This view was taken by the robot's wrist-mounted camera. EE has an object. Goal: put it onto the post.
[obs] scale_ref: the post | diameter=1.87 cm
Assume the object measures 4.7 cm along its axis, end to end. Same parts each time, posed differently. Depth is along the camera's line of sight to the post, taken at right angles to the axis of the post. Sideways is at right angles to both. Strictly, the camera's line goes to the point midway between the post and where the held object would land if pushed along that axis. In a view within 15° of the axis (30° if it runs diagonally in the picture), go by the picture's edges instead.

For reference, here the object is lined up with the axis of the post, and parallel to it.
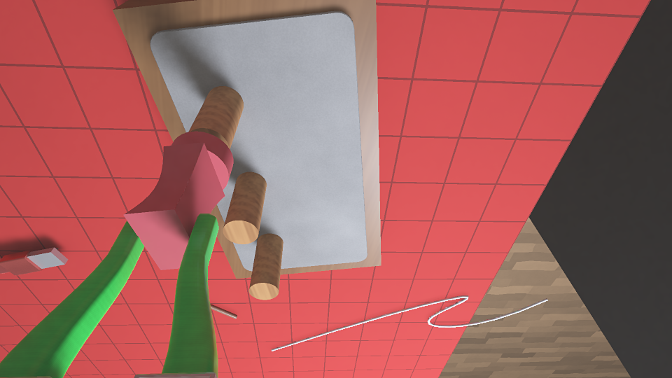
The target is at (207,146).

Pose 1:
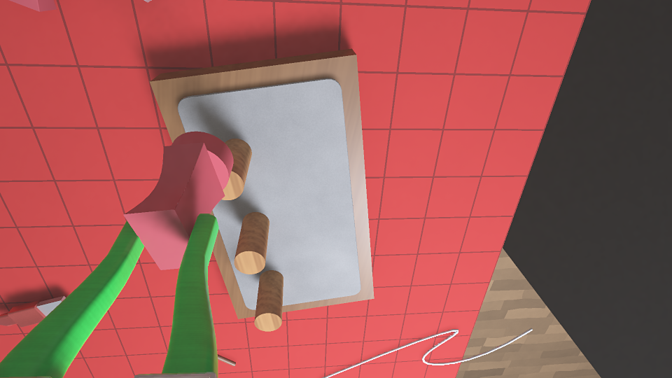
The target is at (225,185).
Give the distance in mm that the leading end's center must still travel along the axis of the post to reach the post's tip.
27.6 mm

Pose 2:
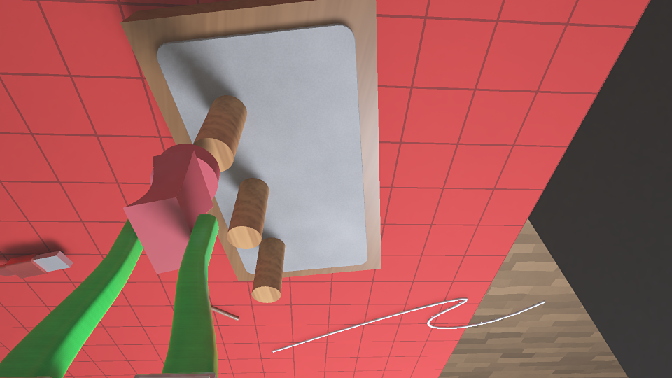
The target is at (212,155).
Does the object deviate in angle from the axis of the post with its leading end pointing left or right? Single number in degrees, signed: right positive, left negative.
-3
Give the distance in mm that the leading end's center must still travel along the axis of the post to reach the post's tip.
10.0 mm

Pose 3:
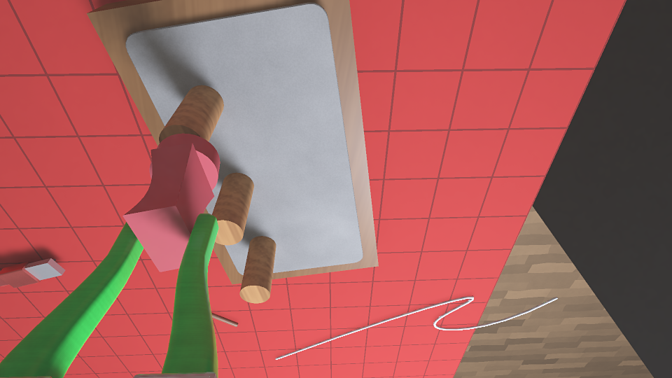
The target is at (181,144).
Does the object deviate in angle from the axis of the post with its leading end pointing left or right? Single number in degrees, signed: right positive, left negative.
-6
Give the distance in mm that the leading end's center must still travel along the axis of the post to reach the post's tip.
7.5 mm

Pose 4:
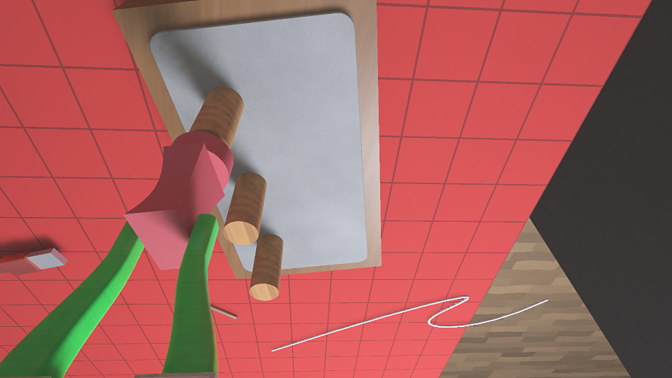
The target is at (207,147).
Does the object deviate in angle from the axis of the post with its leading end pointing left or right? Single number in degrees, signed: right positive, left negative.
0
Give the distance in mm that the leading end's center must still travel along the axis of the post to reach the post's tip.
7.0 mm

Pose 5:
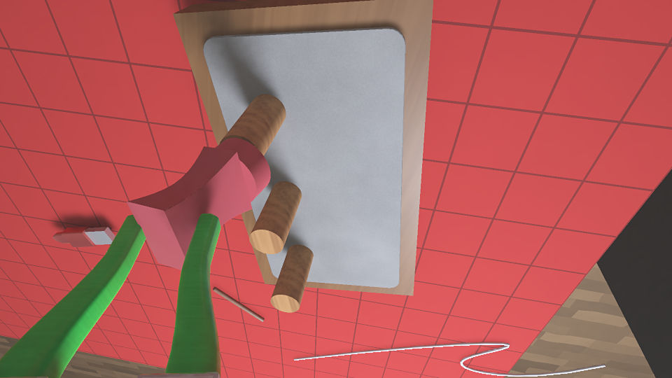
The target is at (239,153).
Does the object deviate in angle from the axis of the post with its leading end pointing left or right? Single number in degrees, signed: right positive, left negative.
12
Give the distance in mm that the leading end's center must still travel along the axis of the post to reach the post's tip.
7.2 mm

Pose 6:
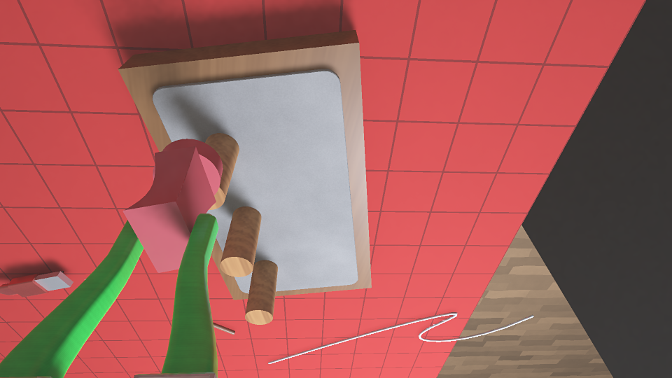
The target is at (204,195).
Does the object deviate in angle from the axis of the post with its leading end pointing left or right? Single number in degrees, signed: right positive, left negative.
-3
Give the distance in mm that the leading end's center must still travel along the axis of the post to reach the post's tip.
5.3 mm

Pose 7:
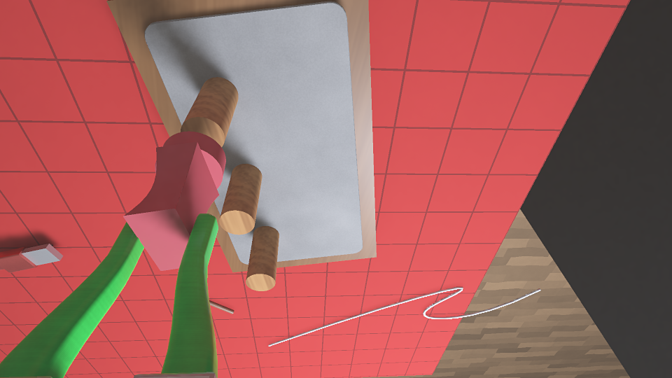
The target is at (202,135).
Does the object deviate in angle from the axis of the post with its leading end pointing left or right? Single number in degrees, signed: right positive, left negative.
-3
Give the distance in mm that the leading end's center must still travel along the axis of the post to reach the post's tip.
12.3 mm
